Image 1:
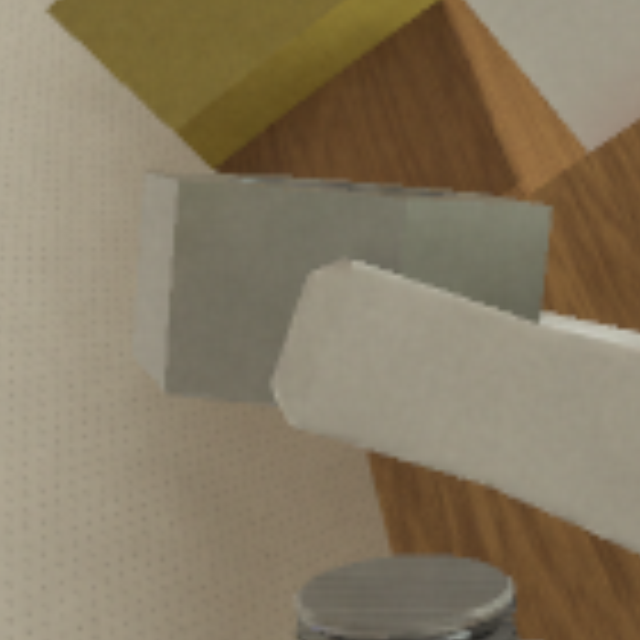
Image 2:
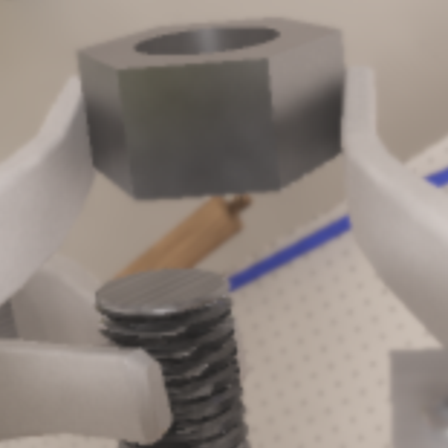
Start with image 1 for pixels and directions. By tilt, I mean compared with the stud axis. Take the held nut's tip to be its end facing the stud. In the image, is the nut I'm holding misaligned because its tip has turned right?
No

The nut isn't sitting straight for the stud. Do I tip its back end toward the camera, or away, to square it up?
Toward

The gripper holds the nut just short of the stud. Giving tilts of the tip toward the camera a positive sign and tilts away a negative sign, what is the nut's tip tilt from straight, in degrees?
+1.9°

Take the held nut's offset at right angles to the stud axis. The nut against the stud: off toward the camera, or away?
away

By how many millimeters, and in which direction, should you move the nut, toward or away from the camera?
8.5 mm toward the camera

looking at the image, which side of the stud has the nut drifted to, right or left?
left

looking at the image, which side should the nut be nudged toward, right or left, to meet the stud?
right

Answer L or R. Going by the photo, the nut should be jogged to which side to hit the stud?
R
